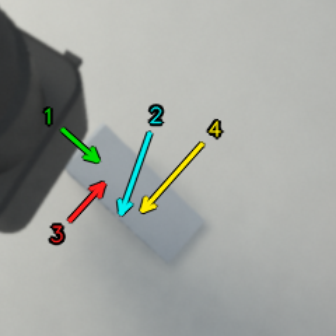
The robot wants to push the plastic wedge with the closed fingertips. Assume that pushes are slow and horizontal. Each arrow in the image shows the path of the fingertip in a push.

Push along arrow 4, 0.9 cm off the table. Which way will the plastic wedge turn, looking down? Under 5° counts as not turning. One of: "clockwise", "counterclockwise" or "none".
clockwise
